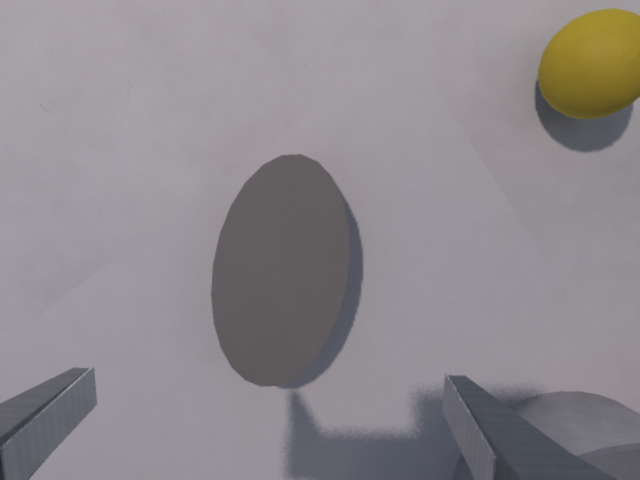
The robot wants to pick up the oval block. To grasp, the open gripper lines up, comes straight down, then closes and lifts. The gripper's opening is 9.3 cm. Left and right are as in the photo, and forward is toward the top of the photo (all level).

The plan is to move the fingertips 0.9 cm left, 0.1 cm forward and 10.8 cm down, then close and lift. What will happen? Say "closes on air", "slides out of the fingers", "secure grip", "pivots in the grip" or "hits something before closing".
closes on air

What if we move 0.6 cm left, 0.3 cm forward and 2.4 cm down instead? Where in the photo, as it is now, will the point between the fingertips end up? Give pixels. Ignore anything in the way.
[261, 341]

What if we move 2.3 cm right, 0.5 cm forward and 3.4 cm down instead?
[347, 323]
